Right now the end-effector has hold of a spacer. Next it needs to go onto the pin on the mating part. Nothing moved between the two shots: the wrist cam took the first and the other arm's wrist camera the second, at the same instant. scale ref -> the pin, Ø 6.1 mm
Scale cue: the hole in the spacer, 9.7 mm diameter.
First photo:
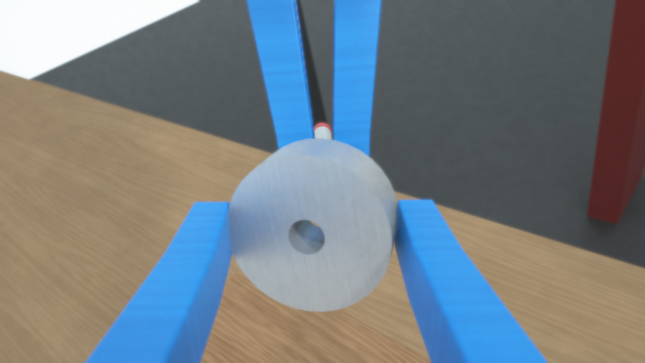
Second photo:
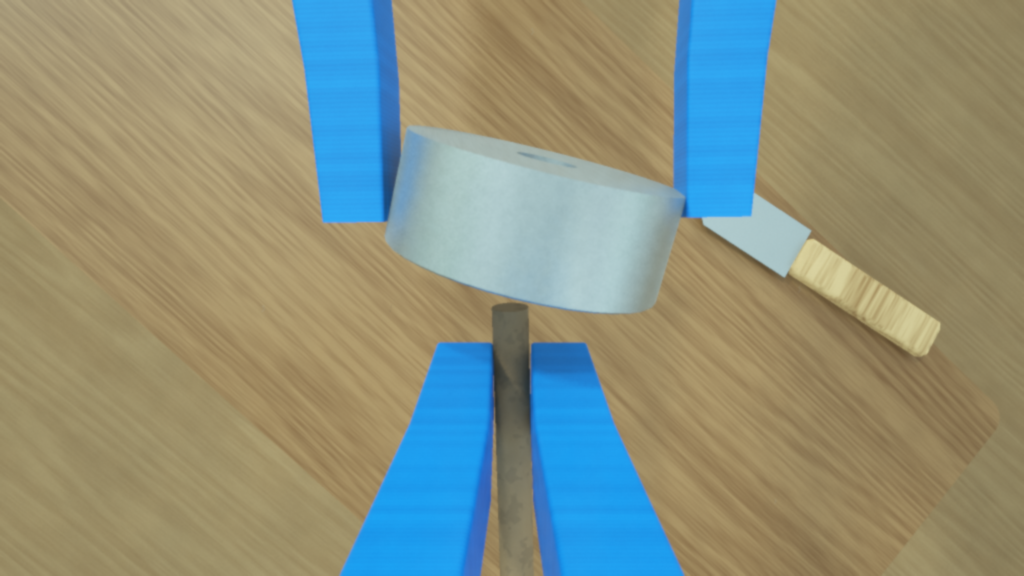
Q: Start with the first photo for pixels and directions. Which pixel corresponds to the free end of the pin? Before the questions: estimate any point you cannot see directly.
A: [329, 215]
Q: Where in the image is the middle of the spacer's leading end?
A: [322, 212]
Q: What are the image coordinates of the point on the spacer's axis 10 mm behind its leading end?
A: [313, 226]
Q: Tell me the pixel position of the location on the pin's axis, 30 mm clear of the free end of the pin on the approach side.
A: [333, 262]
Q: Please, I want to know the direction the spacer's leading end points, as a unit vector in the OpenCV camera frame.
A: [0.24, -0.32, 0.92]
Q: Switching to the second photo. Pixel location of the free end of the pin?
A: [510, 307]
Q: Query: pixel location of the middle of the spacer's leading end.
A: [520, 266]
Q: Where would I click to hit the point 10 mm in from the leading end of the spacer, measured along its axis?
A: [536, 204]
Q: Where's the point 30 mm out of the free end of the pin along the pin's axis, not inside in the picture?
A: [505, 122]
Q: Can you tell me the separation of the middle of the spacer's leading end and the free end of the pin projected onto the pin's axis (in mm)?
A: 7.9
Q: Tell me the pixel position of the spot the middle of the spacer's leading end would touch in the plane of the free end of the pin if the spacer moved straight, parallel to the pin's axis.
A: [521, 314]
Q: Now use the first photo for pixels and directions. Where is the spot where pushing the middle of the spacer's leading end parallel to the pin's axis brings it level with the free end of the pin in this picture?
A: [321, 202]
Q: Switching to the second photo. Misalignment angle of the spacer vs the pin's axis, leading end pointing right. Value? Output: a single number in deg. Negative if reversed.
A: -15
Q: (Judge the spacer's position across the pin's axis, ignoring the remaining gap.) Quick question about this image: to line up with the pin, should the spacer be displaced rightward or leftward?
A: It should be displaced leftward.
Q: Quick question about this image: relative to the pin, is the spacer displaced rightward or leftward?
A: It's displaced rightward.
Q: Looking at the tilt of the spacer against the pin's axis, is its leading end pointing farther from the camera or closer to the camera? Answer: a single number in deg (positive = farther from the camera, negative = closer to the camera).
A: 0
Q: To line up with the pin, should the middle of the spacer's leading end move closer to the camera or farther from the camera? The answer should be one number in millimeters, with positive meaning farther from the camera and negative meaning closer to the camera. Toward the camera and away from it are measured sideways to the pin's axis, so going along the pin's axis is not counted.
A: 4.5
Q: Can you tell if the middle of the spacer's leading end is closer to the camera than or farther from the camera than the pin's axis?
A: Closer
